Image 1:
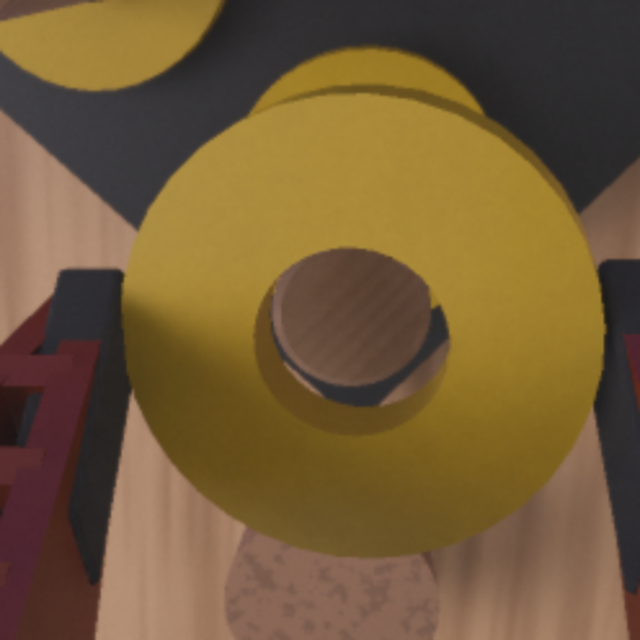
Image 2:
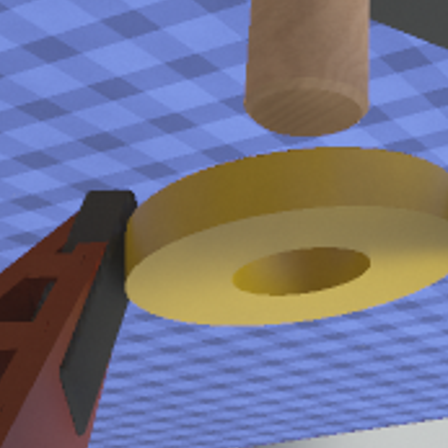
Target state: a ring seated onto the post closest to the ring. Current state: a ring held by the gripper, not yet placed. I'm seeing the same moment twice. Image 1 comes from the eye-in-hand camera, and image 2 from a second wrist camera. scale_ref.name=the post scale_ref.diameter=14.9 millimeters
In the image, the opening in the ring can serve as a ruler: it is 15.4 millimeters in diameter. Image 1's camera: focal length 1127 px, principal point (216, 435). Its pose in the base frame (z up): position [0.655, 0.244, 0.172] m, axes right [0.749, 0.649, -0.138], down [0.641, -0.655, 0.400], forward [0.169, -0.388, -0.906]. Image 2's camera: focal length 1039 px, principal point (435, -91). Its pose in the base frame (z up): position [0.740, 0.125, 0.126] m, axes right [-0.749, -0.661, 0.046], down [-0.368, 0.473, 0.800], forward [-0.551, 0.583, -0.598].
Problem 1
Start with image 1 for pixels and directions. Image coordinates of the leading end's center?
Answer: (360, 320)
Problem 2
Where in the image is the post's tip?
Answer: (350, 314)
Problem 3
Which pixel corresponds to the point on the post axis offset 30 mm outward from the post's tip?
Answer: (337, 446)
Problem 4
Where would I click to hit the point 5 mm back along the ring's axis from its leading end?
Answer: (352, 339)
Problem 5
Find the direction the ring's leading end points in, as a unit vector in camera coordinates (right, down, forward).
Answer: [0.25, -0.39, 0.89]
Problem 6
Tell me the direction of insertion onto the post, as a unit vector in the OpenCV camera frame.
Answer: [0.14, -0.40, 0.91]
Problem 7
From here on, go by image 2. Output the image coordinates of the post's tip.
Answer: (306, 113)
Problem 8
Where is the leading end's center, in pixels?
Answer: (297, 216)
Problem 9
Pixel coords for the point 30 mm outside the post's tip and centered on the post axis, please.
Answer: (298, 383)
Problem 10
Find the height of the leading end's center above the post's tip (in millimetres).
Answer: 11.4 mm
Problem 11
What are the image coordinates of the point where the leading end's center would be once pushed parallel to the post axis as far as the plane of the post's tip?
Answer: (300, 125)
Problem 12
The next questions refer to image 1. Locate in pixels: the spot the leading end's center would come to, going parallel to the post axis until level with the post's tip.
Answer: (363, 282)
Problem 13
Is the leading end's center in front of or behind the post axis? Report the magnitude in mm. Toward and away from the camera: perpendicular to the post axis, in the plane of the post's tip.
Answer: In front, 3.2 mm
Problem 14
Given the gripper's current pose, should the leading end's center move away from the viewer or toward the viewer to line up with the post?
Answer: Away
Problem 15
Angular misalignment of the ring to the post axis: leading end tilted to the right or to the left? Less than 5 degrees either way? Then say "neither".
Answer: Right
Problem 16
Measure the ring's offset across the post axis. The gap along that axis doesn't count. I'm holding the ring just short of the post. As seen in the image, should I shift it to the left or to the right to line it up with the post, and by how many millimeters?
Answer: To the left, 0.9 mm
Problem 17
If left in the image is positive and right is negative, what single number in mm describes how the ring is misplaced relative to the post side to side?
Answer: -0.9 mm
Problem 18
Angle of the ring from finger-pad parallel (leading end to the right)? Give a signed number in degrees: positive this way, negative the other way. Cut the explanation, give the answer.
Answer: +8
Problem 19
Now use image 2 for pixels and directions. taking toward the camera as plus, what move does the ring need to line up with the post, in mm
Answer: +3.3 mm
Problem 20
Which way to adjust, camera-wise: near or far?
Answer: Near.
